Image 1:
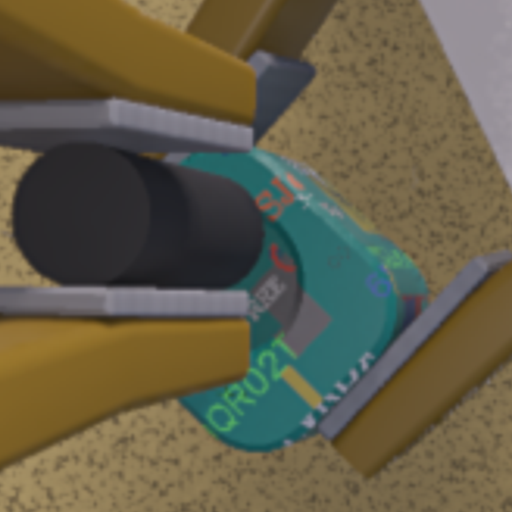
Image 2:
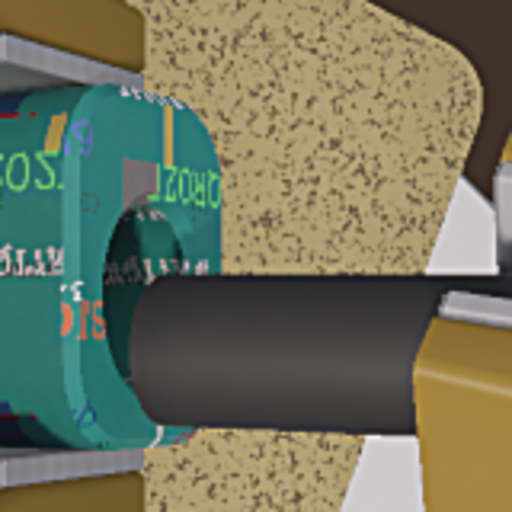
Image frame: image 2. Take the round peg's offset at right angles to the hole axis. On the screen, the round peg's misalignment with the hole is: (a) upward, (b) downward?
(b) downward

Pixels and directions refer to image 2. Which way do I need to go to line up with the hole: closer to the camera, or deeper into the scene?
Deeper into the scene.

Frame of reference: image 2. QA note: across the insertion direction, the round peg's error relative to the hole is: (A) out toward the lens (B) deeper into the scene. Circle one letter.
A

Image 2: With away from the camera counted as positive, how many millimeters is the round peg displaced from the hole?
-3 mm
